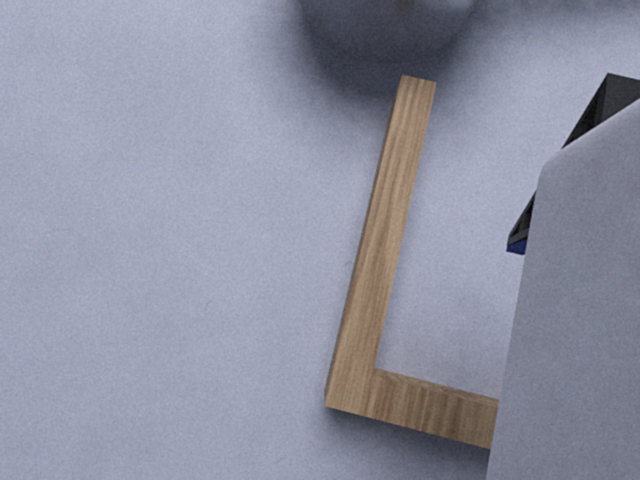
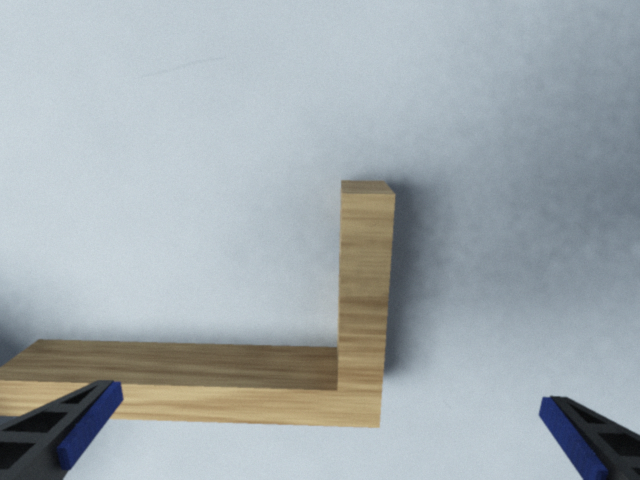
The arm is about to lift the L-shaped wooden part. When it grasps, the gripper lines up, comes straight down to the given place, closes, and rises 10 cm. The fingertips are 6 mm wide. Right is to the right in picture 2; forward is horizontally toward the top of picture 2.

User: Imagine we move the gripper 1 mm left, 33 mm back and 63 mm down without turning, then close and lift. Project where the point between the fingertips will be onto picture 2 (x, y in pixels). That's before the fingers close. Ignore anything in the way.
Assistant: (328, 359)

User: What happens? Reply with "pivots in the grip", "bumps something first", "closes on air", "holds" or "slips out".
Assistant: bumps something first
